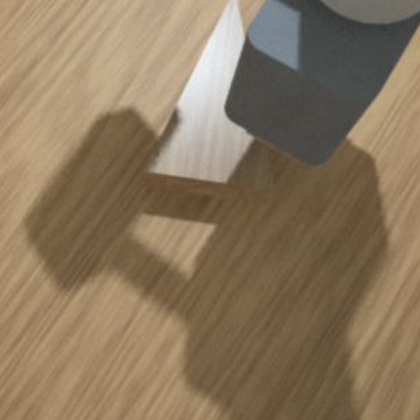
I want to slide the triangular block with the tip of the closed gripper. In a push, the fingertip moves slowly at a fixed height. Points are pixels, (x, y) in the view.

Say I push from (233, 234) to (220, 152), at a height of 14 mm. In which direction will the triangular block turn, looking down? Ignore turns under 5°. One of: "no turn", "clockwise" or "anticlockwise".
no turn
